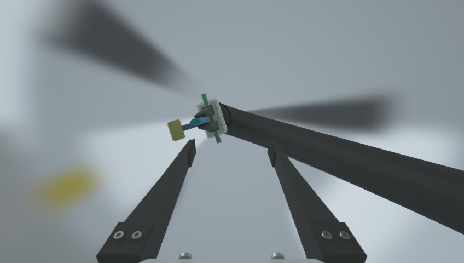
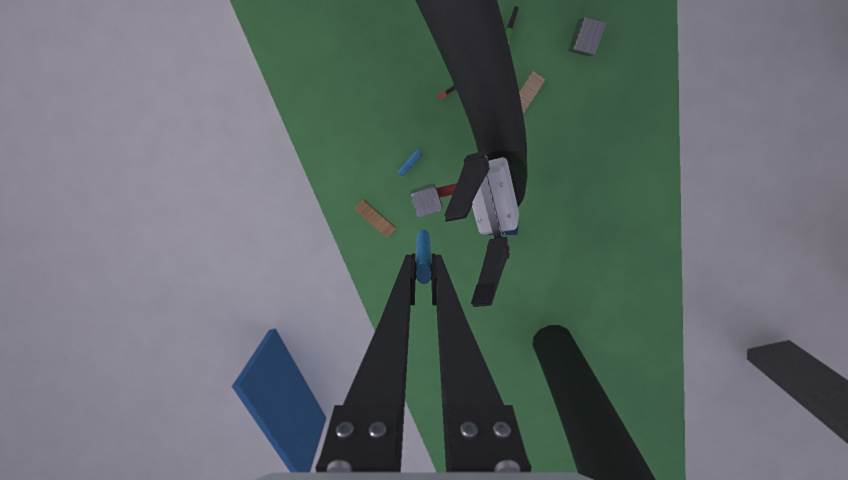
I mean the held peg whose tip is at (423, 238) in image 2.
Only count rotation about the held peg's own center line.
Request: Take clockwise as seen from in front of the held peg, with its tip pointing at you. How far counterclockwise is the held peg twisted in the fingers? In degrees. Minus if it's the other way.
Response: -5
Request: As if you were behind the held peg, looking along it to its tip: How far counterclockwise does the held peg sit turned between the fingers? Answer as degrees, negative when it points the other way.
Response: 5
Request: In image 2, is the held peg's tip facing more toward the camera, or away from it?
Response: Away
